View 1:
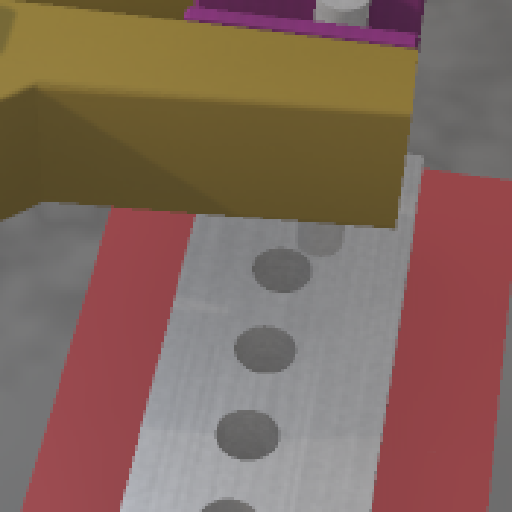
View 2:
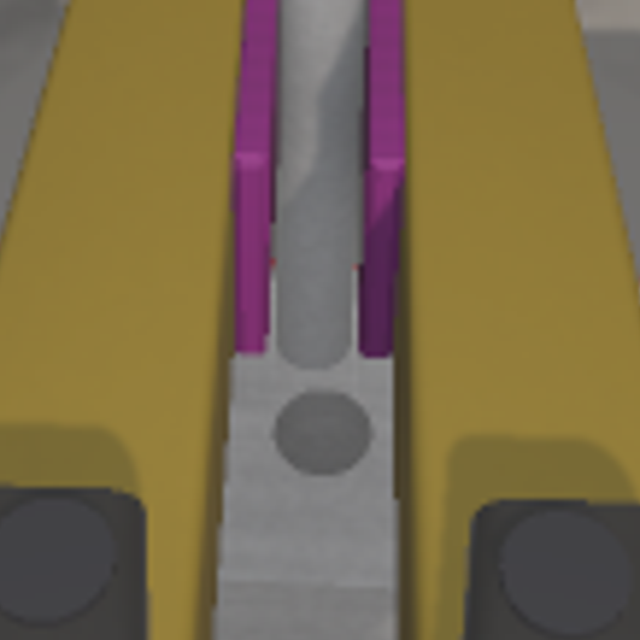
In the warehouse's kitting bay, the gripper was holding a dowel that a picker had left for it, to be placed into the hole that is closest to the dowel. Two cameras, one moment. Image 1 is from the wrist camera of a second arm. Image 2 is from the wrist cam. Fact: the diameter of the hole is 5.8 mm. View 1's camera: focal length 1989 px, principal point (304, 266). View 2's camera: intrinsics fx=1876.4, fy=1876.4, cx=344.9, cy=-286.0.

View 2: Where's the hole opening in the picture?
(322, 432)
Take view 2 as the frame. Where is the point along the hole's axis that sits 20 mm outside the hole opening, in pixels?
(330, 201)
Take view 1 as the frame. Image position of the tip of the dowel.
(319, 239)
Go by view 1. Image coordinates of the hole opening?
(282, 269)
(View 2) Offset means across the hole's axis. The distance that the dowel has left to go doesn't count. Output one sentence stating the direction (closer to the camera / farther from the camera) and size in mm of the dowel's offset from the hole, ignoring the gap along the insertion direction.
The dowel is 3.3 mm farther from the camera.
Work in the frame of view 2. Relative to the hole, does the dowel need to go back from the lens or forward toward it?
Forward toward the lens, 3.3 mm.
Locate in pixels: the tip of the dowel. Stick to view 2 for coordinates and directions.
(313, 338)
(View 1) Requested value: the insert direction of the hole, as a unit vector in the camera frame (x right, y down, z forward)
[-0.06, 0.67, 0.74]
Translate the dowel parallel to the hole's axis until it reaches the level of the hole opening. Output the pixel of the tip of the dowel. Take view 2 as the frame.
(312, 383)
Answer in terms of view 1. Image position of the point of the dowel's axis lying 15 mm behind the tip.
(330, 126)
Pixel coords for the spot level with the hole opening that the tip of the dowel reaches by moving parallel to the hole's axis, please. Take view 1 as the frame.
(316, 269)
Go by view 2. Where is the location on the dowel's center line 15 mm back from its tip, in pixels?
(318, 162)
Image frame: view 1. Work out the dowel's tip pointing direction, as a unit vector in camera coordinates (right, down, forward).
[-0.06, 0.67, 0.74]
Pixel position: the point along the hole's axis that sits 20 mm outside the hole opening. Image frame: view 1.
(293, 121)
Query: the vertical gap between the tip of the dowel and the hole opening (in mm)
4.3
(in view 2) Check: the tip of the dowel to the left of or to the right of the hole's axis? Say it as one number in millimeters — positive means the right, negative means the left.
-0.7
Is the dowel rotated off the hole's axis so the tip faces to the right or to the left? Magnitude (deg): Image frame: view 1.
0°
